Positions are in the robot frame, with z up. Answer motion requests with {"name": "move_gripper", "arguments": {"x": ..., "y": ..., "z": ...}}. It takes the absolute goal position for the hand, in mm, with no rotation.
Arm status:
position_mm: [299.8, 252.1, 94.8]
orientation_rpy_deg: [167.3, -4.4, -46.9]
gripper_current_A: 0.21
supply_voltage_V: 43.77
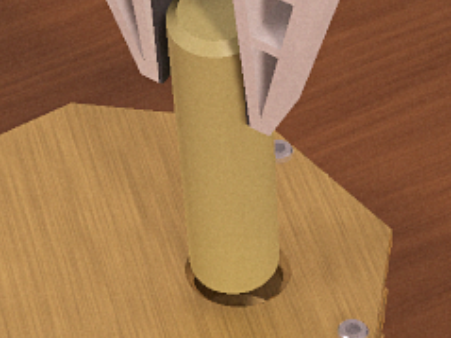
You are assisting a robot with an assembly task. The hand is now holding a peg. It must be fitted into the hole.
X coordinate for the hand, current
299.8

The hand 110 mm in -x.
{"name": "move_gripper", "arguments": {"x": 189.8, "y": 252.1, "z": 94.8}}

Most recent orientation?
[167.3, -4.4, -46.9]
